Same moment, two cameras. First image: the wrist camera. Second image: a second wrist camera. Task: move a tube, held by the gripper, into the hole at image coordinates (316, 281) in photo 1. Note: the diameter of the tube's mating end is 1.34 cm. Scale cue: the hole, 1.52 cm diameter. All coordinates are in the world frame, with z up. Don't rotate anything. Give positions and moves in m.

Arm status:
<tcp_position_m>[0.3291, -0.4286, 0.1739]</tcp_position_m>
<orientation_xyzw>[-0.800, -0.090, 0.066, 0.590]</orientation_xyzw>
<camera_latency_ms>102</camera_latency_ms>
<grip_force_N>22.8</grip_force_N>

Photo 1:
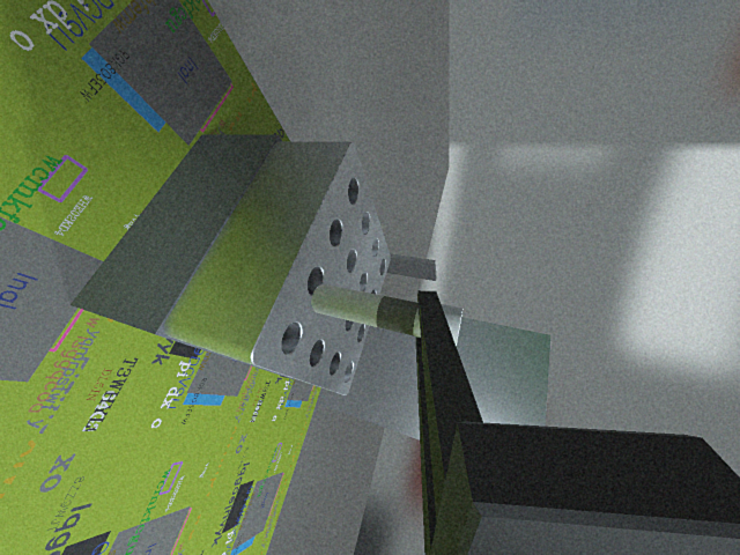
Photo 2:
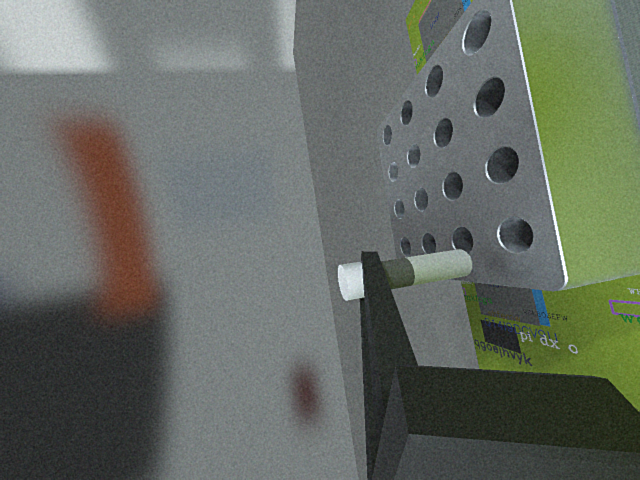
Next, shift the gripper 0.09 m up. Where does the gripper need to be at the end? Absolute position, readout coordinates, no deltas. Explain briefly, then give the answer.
Now at [0.3291, -0.4286, 0.1739]
Move by [0.0000, 0.0000, 0.0900]
x: 0.3291 + 0.0000 = 0.3291
y: -0.4286 + 0.0000 = -0.4286
z: 0.1739 + 0.0900 = 0.2639
Final answer: [0.3291, -0.4286, 0.2639]
